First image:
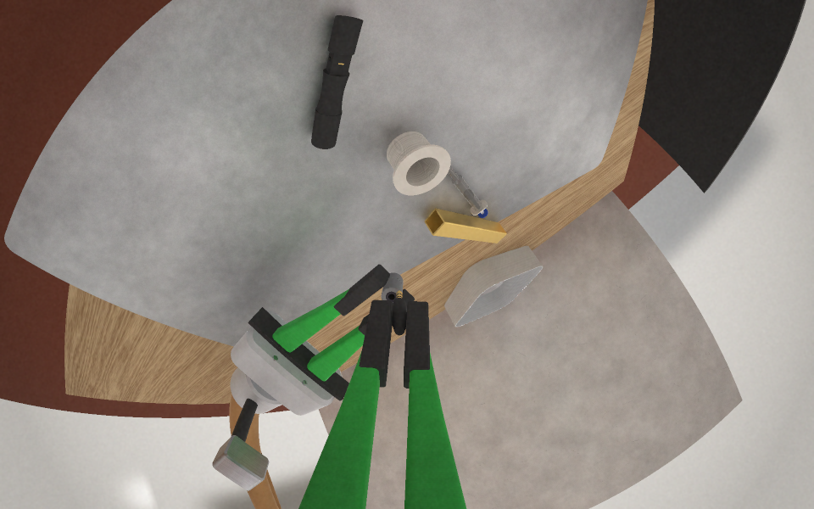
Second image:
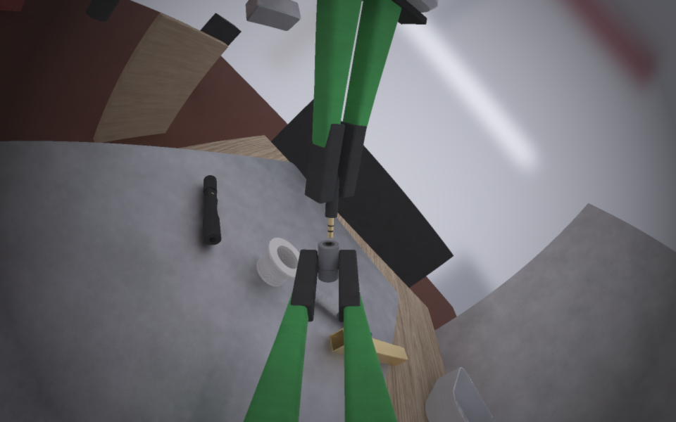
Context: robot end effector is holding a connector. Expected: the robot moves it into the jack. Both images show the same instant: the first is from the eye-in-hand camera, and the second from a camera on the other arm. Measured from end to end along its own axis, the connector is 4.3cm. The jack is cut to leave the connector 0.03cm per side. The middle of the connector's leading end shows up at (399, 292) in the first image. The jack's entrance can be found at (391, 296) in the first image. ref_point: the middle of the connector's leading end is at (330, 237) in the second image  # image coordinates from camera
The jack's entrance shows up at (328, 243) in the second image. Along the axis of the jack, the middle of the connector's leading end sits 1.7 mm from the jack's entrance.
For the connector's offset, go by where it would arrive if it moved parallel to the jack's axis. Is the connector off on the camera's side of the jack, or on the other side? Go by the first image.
the camera's side
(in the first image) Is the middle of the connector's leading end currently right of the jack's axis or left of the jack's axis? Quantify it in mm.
4 mm right
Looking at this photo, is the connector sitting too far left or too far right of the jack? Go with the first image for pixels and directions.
It's sitting too far right.
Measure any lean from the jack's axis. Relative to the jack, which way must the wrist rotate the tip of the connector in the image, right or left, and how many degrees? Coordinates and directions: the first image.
Right, 2 degrees
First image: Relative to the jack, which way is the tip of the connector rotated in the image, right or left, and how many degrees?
Left, 2 degrees
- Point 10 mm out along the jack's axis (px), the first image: (390, 304)
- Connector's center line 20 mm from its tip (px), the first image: (399, 308)
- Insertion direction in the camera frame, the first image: [0.01, -0.33, 0.95]
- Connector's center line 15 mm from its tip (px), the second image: (331, 214)
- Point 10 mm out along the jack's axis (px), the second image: (329, 228)
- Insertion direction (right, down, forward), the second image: [-0.04, 0.96, 0.28]
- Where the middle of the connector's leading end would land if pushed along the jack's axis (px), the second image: (330, 240)
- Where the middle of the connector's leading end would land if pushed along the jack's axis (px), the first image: (399, 291)
